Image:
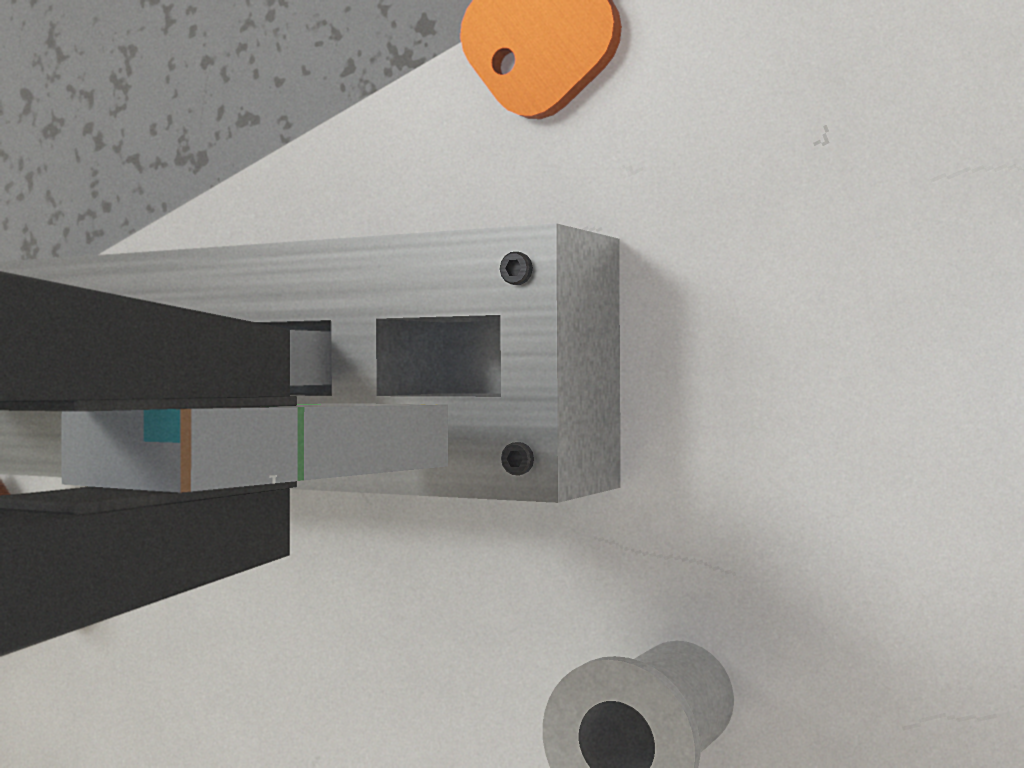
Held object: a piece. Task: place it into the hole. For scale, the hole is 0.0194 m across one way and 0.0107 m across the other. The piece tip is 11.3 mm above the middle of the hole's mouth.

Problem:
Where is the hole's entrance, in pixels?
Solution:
[436, 356]

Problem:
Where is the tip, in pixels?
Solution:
[394, 434]

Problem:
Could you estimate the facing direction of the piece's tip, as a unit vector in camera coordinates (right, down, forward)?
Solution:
[0.51, 0.00, 0.86]

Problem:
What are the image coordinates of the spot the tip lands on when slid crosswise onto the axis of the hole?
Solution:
[390, 356]

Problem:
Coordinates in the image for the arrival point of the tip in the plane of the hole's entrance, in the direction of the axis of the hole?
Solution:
[440, 429]

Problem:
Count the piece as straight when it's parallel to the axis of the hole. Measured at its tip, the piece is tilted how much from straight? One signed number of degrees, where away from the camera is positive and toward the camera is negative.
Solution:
-3°

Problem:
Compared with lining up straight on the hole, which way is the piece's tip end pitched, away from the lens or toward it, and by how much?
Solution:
Toward the lens, 3°

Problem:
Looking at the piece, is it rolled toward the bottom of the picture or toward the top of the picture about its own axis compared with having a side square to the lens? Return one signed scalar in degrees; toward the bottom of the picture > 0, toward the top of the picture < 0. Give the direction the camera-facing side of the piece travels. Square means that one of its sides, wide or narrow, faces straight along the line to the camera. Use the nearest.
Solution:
+4

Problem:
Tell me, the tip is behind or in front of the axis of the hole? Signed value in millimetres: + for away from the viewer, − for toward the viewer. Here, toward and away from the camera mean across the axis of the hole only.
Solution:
-0.1

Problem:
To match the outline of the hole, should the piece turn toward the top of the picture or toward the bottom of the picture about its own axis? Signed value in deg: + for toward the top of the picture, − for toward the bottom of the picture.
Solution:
0

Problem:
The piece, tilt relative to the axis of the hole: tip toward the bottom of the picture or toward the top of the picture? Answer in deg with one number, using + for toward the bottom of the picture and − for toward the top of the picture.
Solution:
+1

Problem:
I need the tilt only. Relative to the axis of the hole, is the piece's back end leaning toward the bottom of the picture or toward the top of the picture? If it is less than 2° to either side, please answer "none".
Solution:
none

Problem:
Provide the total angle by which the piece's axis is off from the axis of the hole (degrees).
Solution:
4°
